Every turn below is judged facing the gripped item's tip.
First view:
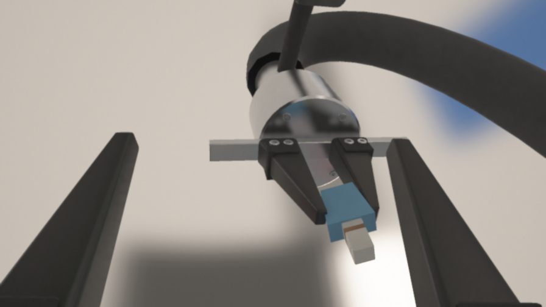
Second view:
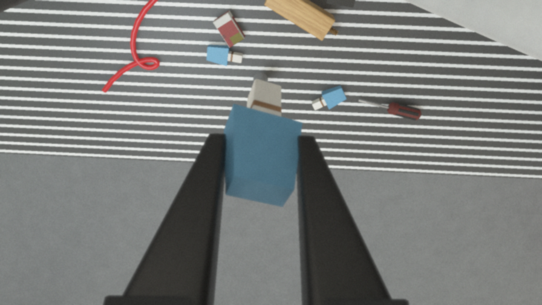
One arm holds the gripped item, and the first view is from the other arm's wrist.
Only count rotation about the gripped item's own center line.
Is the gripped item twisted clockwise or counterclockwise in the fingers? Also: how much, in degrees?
counterclockwise, 17°
